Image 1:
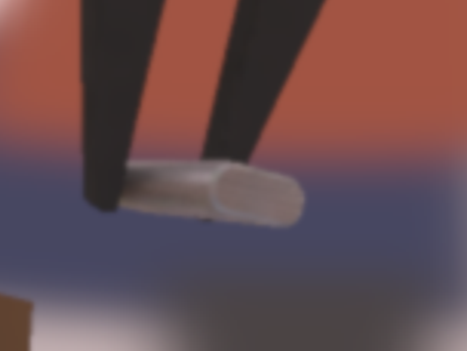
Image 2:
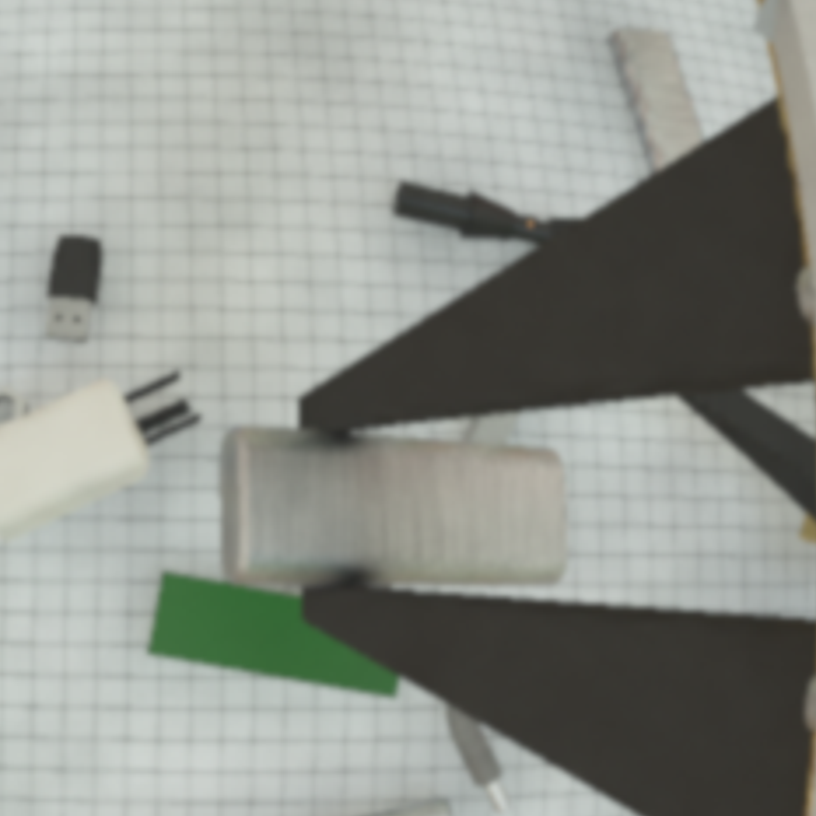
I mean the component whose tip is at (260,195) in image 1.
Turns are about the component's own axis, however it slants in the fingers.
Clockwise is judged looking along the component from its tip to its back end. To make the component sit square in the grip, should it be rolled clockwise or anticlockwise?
Anticlockwise
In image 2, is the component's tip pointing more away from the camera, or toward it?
Away
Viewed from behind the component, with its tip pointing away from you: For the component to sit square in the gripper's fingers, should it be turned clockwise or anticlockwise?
Clockwise
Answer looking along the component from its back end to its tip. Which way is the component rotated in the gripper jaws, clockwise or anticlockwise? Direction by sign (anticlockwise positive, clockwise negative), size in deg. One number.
6
